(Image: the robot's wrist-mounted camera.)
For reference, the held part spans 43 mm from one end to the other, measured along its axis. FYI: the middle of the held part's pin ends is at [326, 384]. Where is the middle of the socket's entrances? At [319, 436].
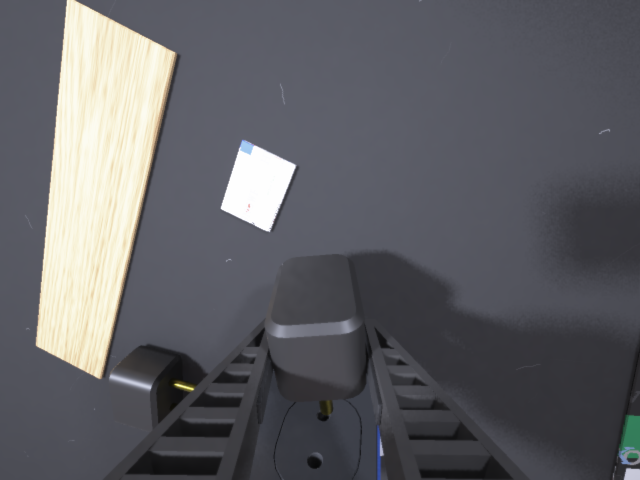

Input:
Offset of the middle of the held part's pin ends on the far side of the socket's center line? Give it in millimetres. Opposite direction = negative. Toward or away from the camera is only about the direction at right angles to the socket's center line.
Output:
-2.9
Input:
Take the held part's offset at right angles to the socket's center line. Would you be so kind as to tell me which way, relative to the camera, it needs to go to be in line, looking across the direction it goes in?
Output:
Away from the camera
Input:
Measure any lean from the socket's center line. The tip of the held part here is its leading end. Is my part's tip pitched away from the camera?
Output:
Yes.
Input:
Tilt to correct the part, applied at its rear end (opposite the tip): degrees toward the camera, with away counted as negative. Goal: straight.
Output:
-5°
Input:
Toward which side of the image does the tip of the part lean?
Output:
Right
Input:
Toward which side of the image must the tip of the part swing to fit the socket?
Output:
Left
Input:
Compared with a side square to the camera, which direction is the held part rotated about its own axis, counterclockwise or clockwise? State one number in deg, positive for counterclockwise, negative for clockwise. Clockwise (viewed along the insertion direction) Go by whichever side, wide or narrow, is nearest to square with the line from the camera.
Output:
-5
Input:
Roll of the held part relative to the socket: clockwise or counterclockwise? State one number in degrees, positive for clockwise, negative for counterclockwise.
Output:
-10
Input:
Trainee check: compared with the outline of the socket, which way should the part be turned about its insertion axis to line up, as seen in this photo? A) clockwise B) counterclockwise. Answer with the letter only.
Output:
A
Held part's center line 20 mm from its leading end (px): [321, 342]
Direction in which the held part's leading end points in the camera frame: [0.09, 0.90, 0.42]
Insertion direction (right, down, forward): [0.04, 0.94, 0.33]
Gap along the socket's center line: 29.0 mm
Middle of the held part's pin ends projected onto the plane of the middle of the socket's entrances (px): [328, 442]
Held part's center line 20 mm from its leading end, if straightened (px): [324, 338]
